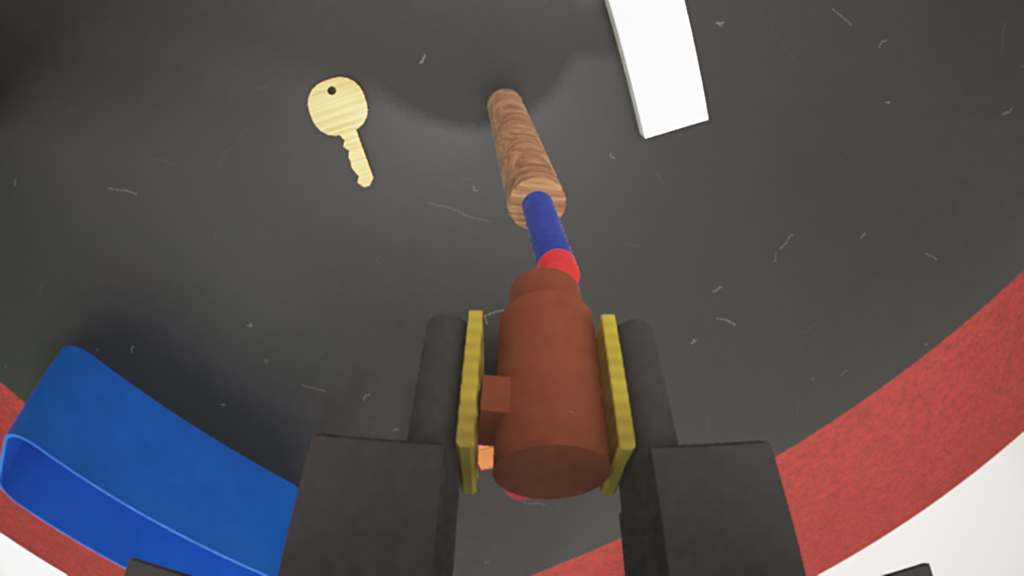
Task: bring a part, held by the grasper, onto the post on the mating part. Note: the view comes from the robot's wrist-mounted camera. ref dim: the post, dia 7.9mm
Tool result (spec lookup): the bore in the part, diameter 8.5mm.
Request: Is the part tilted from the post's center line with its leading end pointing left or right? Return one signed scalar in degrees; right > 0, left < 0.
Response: 8
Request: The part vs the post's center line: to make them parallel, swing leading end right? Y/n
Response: no
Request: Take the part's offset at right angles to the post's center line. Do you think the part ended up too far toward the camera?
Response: Yes
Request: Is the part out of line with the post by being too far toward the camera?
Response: Yes
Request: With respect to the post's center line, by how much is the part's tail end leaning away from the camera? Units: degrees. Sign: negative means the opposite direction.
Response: 5
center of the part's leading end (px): (544, 293)
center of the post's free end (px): (560, 277)
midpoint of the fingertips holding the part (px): (539, 342)
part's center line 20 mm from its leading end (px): (548, 377)
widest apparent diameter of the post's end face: 40 px
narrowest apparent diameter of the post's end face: 33 px
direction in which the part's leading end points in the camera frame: [0.02, -0.67, 0.75]
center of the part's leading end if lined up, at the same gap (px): (565, 293)
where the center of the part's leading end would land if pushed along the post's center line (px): (540, 276)
